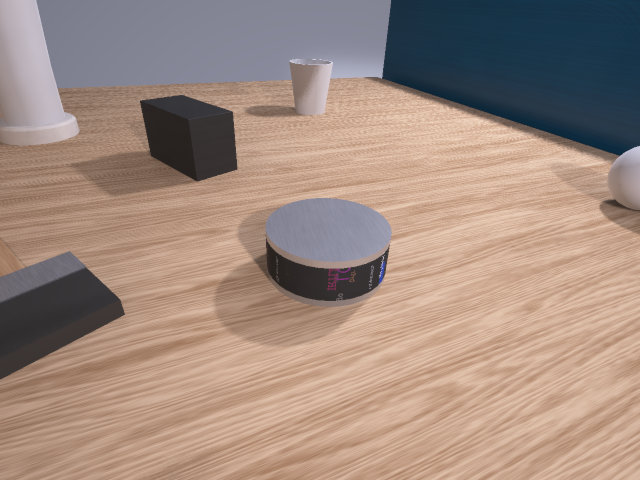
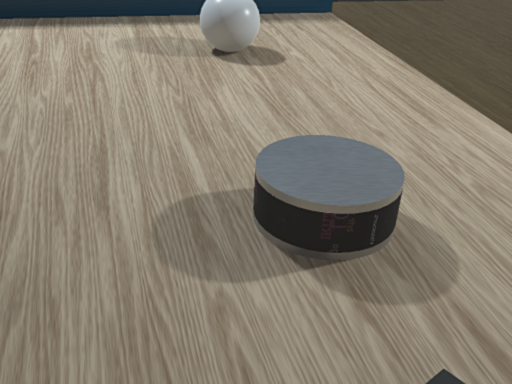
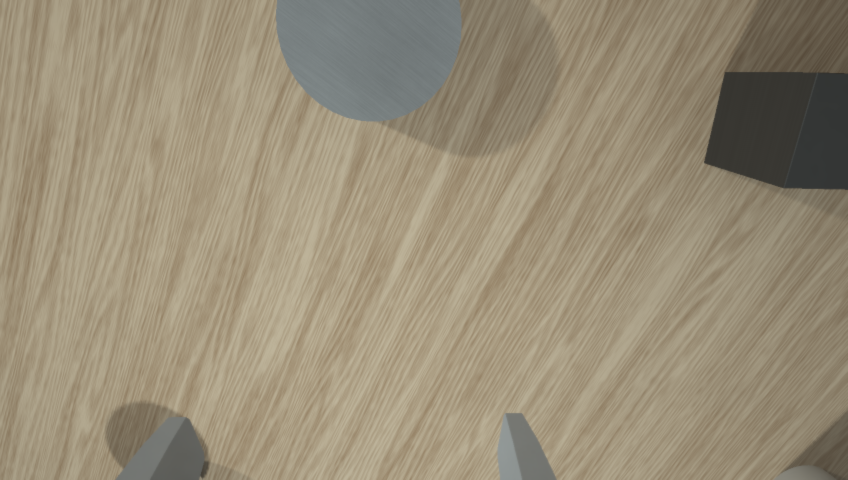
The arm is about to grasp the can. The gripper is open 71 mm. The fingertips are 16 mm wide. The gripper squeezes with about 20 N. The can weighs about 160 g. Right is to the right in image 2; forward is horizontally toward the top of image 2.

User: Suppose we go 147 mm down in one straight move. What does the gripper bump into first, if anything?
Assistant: Nothing
